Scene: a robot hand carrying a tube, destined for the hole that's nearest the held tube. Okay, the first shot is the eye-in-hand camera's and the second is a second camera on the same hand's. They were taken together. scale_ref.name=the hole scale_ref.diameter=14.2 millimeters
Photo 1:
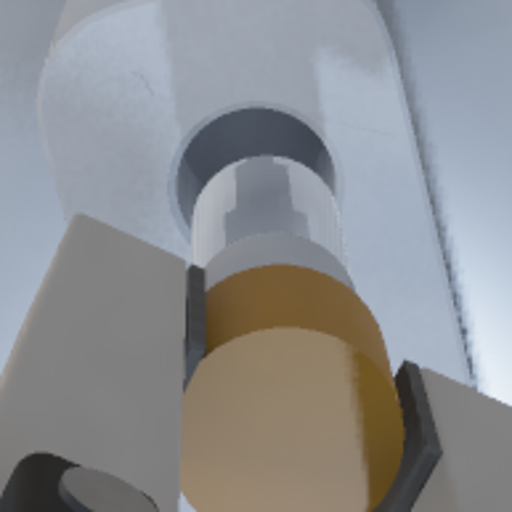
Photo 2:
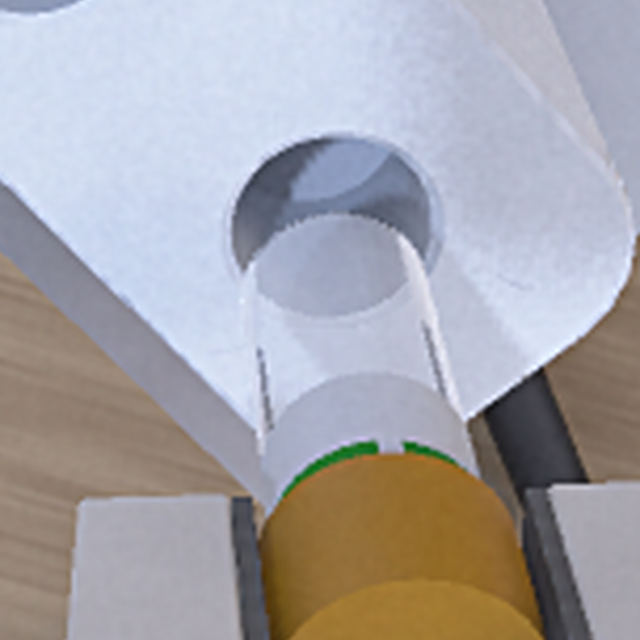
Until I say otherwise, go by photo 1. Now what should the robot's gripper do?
It's lined up and straight, so guide it straight in.
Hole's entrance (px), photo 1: (256, 188)
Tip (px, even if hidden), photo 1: (265, 224)
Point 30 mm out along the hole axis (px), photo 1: (265, 299)
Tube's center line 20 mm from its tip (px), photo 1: (272, 302)
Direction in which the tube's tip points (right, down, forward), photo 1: [0.00, -0.38, 0.92]
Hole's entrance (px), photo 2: (332, 233)
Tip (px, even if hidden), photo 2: (332, 290)
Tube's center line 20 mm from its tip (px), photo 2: (361, 440)
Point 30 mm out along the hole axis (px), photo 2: (375, 451)
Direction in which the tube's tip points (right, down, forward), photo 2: [0.04, -0.51, 0.86]
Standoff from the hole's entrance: 9.1 mm
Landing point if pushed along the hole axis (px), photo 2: (321, 230)
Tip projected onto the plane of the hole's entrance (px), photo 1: (262, 194)
